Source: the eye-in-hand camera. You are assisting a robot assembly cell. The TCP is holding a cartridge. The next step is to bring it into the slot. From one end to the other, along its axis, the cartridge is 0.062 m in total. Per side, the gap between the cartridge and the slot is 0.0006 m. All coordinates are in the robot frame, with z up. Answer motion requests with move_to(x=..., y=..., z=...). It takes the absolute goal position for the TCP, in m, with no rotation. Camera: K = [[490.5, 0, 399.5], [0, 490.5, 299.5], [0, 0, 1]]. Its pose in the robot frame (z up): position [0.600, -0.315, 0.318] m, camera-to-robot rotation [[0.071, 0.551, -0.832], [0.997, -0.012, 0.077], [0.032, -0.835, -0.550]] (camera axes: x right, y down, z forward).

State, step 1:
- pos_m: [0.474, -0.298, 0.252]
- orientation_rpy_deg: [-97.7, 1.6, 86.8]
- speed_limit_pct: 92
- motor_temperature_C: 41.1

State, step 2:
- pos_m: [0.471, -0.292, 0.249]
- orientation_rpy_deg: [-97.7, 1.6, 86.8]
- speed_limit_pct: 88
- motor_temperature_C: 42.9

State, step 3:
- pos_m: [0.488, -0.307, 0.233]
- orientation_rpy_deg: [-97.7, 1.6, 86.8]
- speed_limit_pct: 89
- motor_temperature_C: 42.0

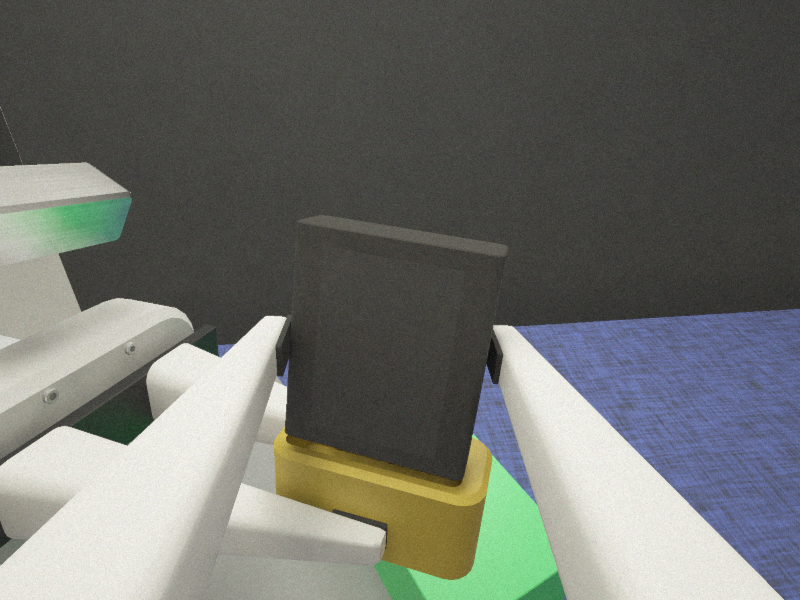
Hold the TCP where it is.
move_to(x=0.488, y=-0.307, z=0.233)

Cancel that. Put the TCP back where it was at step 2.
move_to(x=0.471, y=-0.292, z=0.249)

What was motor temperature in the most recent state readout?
42.0 C

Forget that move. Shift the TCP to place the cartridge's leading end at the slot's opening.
move_to(x=0.485, y=-0.307, z=0.228)
